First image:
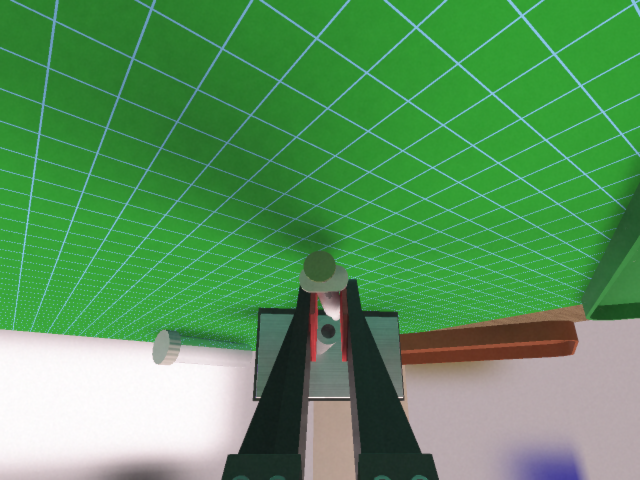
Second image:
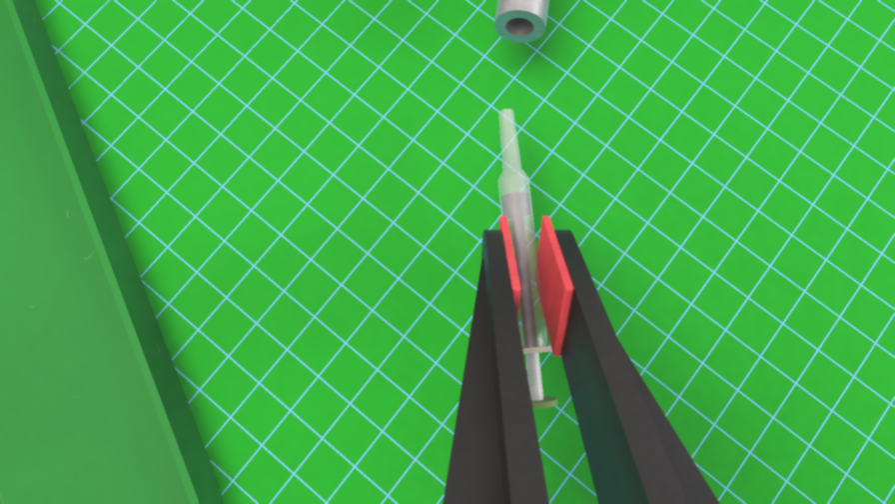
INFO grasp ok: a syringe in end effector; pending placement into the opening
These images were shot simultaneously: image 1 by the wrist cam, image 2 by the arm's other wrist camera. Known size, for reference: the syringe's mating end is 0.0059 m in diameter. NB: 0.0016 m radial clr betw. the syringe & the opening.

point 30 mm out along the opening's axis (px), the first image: [336, 321]
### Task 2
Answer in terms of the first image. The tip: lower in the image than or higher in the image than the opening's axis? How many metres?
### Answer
0.0035 m higher
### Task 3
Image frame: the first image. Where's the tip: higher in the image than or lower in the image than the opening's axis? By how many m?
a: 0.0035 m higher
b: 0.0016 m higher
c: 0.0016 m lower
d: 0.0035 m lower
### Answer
a
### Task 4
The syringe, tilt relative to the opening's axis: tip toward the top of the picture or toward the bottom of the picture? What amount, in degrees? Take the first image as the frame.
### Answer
1 deg up
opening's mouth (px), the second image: [519, 27]
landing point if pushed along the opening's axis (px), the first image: [328, 325]
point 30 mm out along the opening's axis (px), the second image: [507, 113]
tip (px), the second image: [505, 112]
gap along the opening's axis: 0.0280 m
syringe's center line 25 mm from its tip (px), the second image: [514, 186]
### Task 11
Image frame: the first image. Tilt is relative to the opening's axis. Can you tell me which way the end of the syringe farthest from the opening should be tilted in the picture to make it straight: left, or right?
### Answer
Right
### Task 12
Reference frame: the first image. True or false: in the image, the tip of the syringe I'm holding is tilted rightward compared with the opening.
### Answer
True
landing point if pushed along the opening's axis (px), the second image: [517, 33]
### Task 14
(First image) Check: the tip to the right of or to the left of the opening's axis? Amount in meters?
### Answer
0.0003 m right
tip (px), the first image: [336, 316]
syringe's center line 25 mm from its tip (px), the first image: [332, 306]
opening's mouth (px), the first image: [328, 331]
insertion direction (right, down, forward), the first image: [-0.14, 0.37, 0.92]
